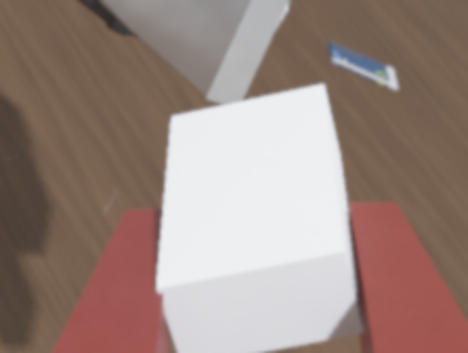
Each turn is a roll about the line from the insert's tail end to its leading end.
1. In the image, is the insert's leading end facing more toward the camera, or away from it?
Away
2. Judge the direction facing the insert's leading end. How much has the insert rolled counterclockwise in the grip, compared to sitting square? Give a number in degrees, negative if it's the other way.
-12
